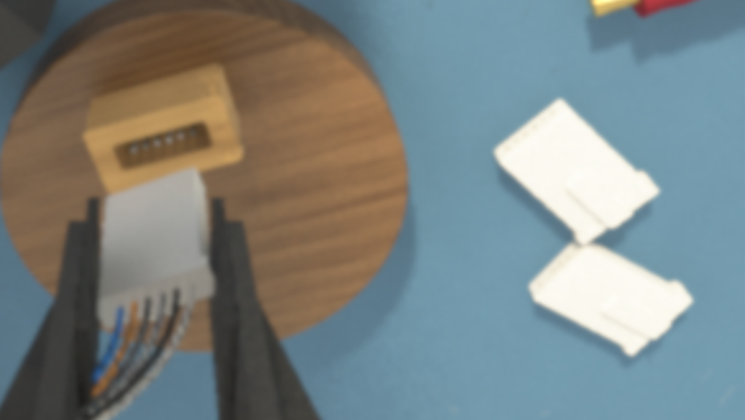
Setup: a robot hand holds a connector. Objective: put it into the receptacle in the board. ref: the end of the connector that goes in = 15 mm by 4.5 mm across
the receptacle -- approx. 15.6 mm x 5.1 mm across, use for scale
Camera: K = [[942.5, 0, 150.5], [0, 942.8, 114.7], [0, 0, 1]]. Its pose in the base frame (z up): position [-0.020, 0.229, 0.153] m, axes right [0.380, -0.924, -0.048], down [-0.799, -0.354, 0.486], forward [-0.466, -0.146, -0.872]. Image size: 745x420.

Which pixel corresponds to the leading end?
(155,192)
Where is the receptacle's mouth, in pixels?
(162,146)
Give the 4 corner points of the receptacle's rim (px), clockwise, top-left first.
(111,146), (204,120), (214,146), (122,171)
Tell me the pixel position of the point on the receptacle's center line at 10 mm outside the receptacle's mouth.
(160,180)
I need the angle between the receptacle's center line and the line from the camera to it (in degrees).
31.1°
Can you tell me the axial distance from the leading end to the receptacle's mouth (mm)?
5.6 mm
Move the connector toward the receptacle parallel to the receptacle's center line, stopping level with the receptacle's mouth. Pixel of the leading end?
(156,173)
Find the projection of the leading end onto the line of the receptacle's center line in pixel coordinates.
(161,165)
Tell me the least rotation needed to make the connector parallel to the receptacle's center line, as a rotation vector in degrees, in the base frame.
[-2, -2, 0]
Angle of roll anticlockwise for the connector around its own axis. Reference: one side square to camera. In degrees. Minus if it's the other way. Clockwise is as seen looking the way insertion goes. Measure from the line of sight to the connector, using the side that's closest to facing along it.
21.9
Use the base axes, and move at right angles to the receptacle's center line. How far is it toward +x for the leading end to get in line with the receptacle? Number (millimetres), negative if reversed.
5.0
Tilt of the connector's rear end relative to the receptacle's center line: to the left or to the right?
Right
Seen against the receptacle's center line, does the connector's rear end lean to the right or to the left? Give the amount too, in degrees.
Right, 2.7°
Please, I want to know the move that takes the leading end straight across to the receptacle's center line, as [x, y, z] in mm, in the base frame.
[5.0, 1.0, 0.0]
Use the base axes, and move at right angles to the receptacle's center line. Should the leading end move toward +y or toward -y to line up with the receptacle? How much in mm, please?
+y, 1.0 mm
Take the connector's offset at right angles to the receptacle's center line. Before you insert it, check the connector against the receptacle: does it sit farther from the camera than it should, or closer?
Farther
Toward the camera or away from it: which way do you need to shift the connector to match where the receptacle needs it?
Toward
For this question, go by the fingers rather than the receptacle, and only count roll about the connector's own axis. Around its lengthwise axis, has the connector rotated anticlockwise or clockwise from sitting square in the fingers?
Anticlockwise
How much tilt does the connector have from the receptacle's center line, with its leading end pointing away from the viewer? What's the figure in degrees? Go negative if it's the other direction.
1.1
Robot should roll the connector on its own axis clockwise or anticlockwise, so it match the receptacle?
clockwise
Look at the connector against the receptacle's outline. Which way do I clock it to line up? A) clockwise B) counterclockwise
A
